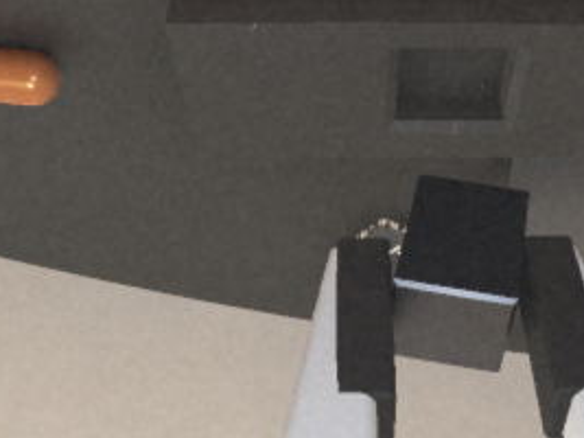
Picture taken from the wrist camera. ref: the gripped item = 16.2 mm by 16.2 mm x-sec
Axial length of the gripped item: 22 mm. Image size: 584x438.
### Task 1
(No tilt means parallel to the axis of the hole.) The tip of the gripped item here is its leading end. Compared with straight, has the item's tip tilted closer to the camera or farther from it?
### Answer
Farther from the camera.

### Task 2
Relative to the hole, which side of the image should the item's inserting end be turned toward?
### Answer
Left

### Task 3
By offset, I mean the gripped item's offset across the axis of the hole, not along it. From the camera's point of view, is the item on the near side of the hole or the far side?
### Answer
The near side.

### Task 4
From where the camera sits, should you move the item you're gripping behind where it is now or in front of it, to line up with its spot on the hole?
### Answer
Behind

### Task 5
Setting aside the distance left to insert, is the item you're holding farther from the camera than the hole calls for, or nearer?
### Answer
Nearer
